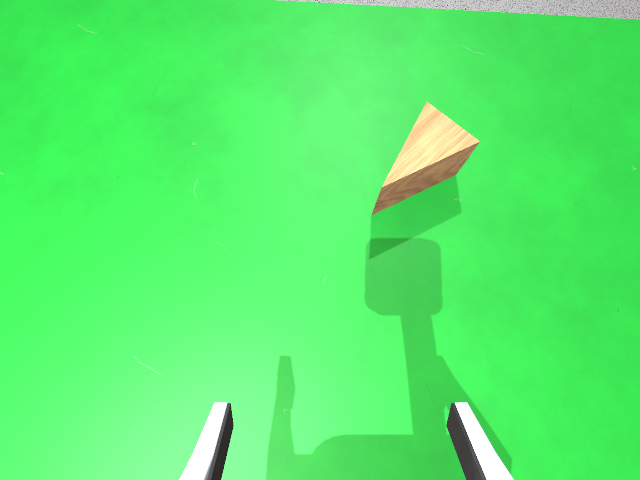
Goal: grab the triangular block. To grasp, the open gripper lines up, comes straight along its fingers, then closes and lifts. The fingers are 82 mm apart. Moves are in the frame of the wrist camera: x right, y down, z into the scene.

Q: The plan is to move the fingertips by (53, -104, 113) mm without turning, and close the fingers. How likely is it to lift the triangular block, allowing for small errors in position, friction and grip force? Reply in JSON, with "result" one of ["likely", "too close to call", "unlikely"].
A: {"result": "likely"}
